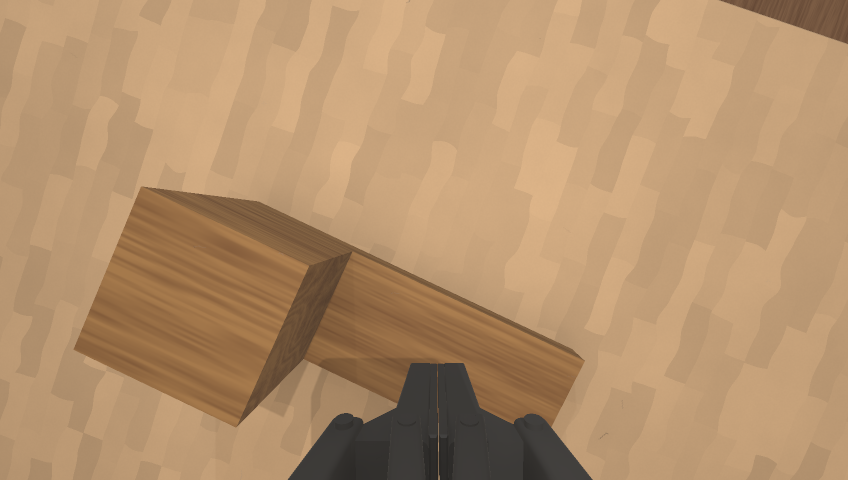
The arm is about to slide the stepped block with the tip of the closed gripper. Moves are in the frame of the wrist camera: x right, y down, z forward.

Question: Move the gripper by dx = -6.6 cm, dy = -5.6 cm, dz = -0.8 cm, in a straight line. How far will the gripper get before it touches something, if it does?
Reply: About 3.6 cm
